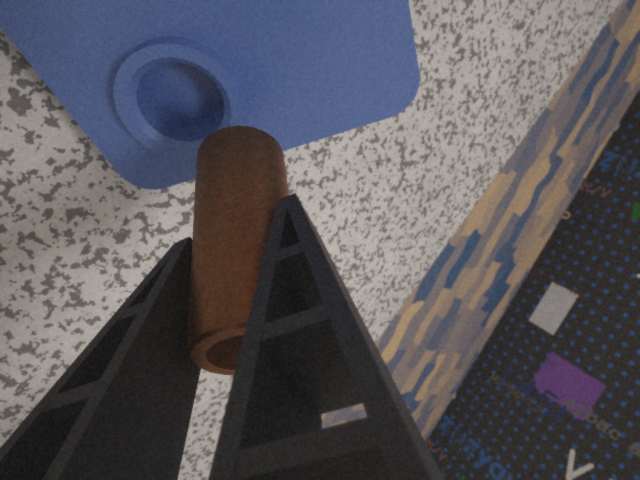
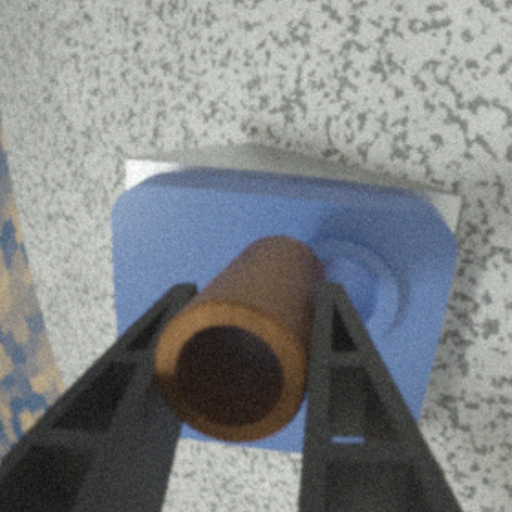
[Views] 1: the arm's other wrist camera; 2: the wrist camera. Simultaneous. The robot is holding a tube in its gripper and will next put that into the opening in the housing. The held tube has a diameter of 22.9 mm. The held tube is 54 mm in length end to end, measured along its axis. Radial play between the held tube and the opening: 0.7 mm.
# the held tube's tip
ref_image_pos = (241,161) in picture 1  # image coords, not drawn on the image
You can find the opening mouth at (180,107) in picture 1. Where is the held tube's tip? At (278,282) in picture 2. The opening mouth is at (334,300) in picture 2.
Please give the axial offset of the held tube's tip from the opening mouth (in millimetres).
18.0 mm
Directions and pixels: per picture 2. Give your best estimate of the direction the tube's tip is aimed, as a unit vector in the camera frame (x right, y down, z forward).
[0.01, -0.30, 0.95]
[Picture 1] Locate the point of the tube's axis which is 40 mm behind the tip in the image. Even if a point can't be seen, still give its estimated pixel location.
(246,288)
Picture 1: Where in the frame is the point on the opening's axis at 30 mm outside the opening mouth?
(160,170)
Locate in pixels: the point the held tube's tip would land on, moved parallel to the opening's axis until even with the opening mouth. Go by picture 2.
(286,256)
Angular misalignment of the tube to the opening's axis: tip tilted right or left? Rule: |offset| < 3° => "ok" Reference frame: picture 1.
left
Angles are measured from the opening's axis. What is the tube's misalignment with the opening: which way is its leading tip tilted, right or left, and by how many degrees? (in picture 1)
Left, 6 degrees
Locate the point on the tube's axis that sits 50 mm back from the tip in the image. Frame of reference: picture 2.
(234,365)
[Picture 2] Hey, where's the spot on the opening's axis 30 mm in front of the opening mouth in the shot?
(331,356)
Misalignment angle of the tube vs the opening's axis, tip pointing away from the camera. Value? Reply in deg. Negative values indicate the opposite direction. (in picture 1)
-6
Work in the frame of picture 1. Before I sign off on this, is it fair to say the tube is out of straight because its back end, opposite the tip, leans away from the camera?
Yes
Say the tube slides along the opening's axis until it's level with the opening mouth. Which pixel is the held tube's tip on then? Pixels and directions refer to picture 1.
(244,126)
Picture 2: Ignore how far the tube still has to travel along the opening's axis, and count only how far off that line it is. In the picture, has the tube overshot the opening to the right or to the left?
It has overshot to the left.
